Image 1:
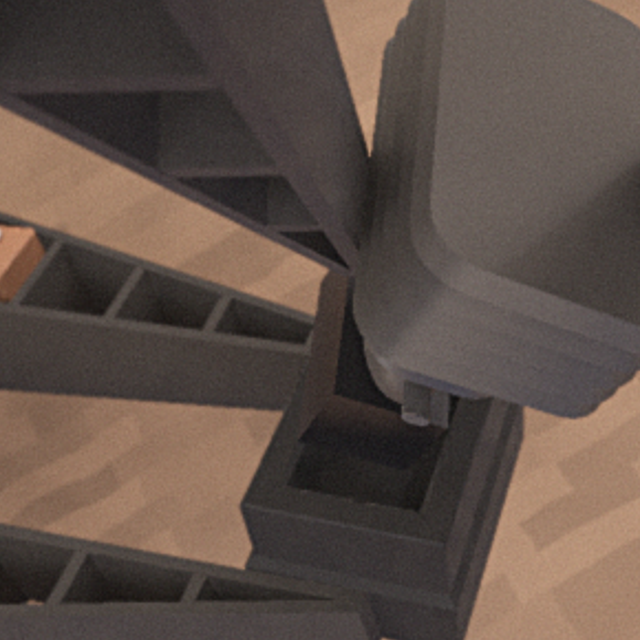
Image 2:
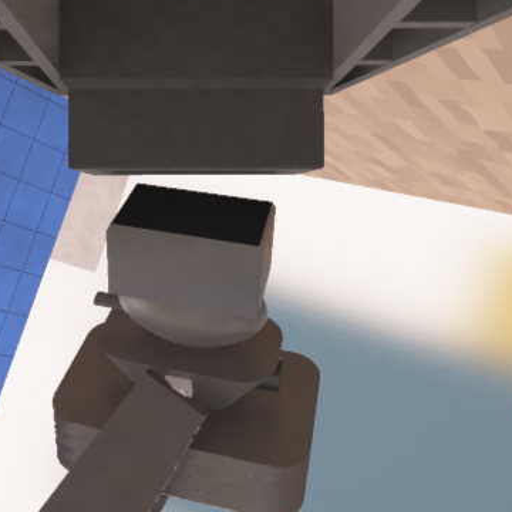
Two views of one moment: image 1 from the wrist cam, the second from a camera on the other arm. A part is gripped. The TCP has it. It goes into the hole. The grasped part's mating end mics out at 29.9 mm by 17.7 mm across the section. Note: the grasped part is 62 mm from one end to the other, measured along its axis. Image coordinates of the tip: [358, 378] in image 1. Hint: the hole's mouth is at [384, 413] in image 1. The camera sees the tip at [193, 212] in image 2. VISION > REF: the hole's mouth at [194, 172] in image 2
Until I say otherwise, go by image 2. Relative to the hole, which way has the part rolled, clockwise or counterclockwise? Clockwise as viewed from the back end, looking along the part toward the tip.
counterclockwise
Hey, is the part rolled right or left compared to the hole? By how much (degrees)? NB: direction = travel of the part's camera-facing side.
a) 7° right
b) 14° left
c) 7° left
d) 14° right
b
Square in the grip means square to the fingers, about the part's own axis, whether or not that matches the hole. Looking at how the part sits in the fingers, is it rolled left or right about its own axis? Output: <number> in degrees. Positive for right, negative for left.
2
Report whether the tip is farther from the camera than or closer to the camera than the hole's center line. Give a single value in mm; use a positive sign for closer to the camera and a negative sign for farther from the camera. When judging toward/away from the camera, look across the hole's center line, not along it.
3.6
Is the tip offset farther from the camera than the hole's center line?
no
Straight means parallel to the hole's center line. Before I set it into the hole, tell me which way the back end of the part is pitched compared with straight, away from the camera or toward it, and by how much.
Away from the camera by 30°
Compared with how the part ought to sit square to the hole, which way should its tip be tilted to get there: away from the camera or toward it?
Away from the camera
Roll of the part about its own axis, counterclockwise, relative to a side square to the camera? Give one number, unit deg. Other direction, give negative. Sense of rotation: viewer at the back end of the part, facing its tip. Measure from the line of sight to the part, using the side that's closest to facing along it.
13
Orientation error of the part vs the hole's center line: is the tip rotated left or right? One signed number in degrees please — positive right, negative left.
1
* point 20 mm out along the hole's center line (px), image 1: [373, 328]
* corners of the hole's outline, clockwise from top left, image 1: [354, 330], [474, 350], [419, 508], [285, 482]
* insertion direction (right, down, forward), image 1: [0.03, 0.66, 0.75]
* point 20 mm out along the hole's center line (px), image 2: [194, 273]
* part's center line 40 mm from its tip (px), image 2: [189, 368]
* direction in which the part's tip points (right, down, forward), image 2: [0.01, -0.88, -0.47]
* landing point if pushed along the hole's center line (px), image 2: [193, 171]
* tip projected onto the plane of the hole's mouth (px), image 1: [363, 410]
